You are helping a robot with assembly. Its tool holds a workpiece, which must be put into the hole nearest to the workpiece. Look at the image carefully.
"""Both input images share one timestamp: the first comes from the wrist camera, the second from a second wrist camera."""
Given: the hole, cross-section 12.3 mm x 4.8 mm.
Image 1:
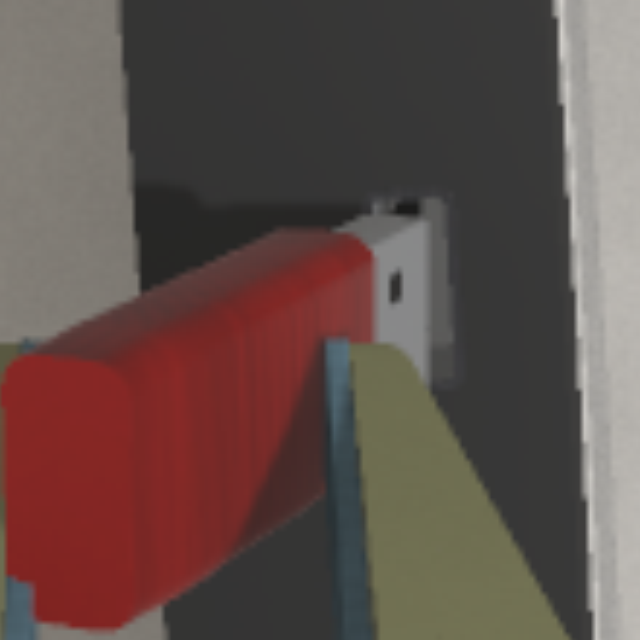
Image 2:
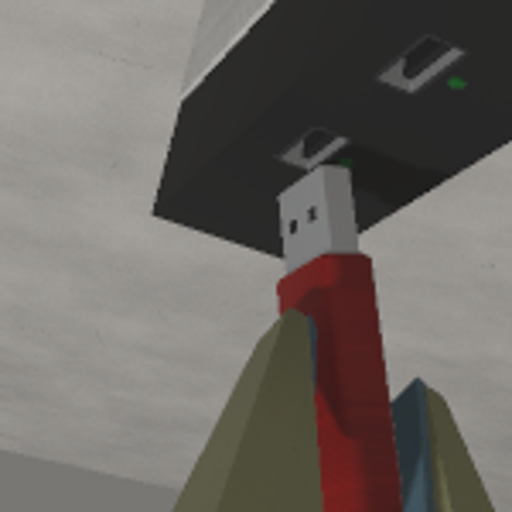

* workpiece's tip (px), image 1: [396, 305]
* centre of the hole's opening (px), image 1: [413, 290]
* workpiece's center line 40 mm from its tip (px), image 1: [105, 472]
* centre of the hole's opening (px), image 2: [313, 149]
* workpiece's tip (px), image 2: [312, 180]
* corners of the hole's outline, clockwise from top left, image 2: [279, 158], [316, 128], [348, 140], [309, 169]
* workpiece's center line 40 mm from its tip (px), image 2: [348, 499]
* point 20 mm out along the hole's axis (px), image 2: [286, 289]
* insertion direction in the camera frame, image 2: [0.16, -0.82, 0.55]
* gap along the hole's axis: 4 mm
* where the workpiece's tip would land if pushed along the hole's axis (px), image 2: [318, 151]
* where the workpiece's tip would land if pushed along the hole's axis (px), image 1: [402, 293]
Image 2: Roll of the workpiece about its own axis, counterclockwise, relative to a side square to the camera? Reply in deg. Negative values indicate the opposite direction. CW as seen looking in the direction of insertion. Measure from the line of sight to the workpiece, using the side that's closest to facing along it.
-32
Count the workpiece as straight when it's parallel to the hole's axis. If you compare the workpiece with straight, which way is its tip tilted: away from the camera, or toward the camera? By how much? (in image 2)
Toward the camera, 4 degrees
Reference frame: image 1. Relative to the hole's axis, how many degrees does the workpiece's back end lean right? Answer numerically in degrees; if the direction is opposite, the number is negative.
-17
